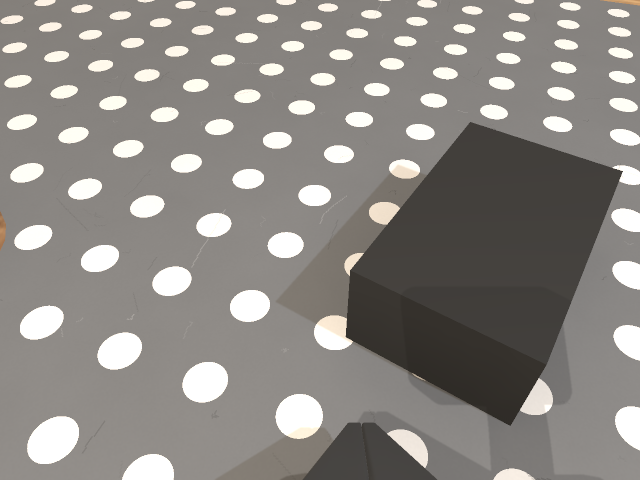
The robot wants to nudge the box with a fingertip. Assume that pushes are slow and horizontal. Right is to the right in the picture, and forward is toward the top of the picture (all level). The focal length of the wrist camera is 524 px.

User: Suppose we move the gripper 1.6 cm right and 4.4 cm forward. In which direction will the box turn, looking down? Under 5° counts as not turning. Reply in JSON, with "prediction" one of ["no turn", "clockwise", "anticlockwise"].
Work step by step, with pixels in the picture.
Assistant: The push goes from (360, 447) to (405, 300).
In the picture, it goes mostly up.
The center of mass is at (487, 252). Projected to the push's height, it's at (484, 262).
The push's line passes left of the center of mass.
Pushing up, left of the center of mass, turns it clockwise.
Answer: {"prediction": "clockwise"}
